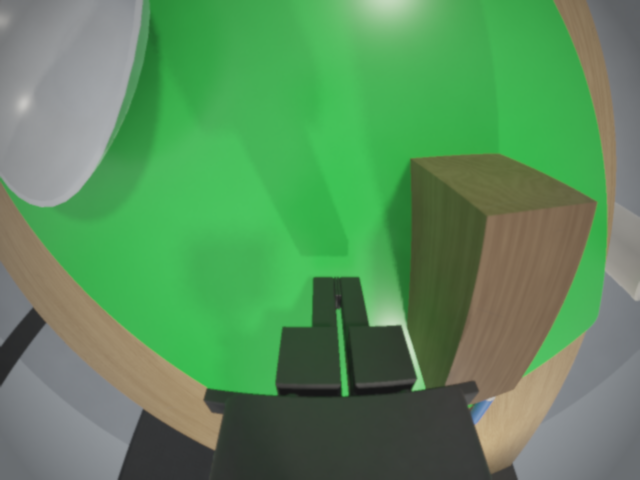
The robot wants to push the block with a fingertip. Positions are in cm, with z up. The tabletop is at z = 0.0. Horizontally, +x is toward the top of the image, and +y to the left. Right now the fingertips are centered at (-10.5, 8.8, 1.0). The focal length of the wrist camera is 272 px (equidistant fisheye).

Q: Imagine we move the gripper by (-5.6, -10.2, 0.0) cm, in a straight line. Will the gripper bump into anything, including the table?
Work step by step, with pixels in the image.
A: Path of the gripper's tip: (336, 283) to (471, 338)
Height above the table: 1.0 cm to 1.0 cm
After 2.4 cm, a finger hits the block at (452, 368).
Answer: Yes
